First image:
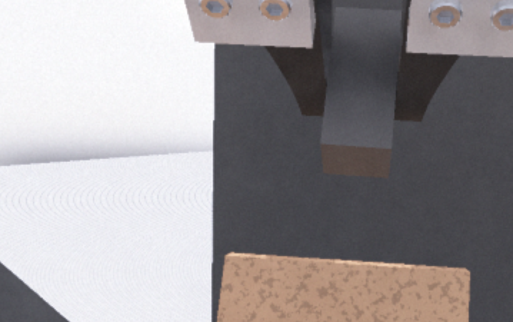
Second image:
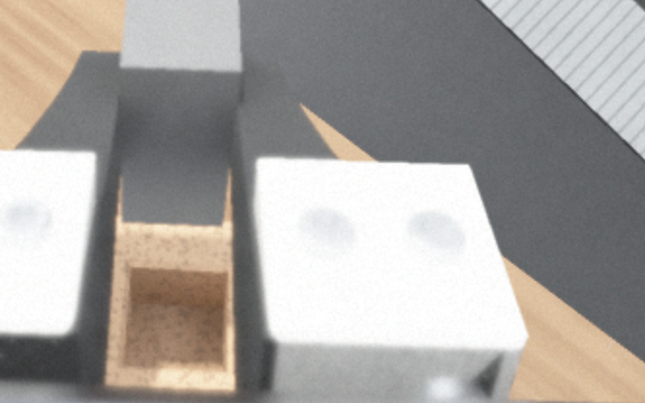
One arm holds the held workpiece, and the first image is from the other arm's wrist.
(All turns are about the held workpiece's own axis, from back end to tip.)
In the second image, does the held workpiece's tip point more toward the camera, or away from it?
away
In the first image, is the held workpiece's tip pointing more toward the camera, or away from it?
toward
